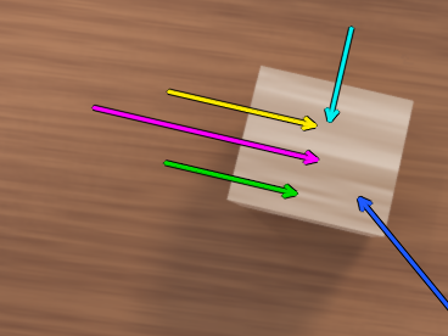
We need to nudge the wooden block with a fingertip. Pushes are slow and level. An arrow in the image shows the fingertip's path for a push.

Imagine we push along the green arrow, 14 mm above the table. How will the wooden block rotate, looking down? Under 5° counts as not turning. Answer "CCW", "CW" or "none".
CCW
